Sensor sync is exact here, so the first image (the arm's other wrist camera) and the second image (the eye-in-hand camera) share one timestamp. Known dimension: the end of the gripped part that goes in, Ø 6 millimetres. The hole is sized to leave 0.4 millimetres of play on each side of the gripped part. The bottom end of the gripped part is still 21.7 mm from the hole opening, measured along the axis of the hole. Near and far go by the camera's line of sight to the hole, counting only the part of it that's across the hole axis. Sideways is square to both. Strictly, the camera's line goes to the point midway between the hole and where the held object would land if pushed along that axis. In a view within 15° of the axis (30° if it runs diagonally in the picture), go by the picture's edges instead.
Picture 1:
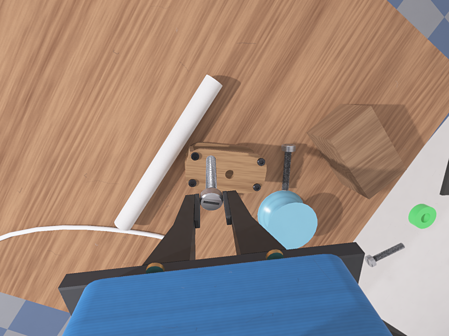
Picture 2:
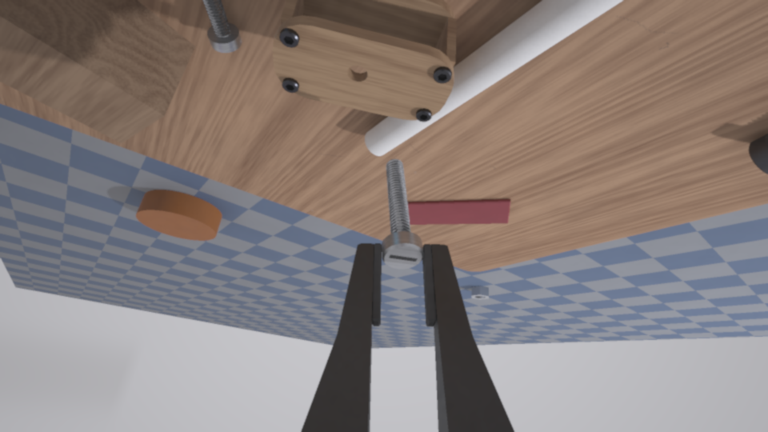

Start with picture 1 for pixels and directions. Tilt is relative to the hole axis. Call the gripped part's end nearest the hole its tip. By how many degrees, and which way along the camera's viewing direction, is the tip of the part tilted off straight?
13° toward the camera
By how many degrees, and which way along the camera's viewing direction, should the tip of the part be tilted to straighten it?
13° away from the camera
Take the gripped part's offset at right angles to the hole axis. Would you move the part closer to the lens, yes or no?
No
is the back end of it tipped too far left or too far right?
left
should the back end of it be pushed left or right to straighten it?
right
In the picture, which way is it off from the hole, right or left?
left
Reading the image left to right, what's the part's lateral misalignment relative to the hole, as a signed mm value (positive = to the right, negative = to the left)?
-6 mm
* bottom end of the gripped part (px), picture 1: [210, 159]
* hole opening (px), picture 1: [229, 174]
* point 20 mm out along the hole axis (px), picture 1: [235, 183]
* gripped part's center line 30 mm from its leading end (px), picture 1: [211, 190]
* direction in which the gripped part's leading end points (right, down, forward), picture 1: [-0.05, -0.56, 0.82]
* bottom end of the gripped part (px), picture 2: [394, 165]
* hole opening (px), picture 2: [357, 73]
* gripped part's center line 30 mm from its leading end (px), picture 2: [400, 231]
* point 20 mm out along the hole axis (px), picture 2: [349, 122]
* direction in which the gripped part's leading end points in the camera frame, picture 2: [-0.04, -0.73, 0.68]
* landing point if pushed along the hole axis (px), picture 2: [399, 115]
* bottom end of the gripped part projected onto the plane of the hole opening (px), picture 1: [207, 151]
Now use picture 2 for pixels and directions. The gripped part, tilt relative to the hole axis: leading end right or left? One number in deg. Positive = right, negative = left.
-6
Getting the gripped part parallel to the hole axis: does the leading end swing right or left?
right
